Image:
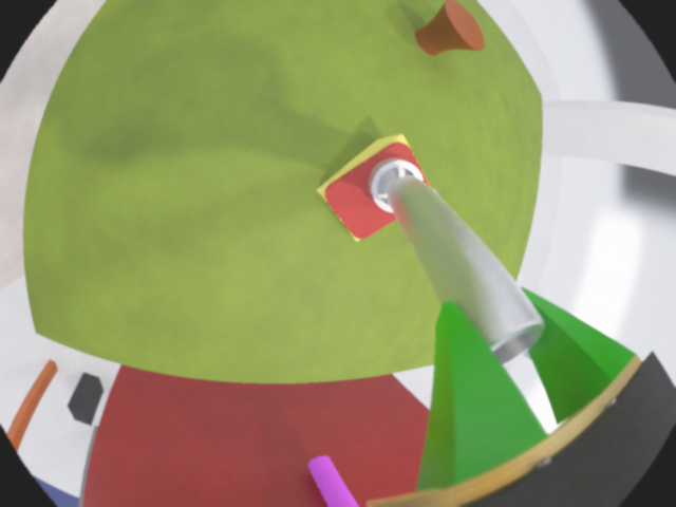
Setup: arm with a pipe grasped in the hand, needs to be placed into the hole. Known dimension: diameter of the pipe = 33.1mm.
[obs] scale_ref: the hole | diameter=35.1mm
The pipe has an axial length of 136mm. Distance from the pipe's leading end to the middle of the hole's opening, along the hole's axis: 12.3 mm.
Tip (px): [407, 195]
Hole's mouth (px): [398, 187]
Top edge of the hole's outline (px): [400, 166]
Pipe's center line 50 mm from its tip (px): [431, 227]
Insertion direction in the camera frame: [-0.06, -0.54, 0.84]
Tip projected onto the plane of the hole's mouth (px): [402, 190]
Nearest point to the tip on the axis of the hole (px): [402, 192]
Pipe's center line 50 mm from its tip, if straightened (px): [433, 223]
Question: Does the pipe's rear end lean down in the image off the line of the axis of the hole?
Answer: Yes
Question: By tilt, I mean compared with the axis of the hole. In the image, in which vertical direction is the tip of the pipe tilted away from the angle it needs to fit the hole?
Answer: Up
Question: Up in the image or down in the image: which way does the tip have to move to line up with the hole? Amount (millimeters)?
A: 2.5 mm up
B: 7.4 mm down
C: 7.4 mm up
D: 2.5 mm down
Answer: A
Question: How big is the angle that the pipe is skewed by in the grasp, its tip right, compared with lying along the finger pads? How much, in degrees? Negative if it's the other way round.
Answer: +1
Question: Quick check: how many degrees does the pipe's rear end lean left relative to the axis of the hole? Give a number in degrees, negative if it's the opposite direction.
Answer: +1
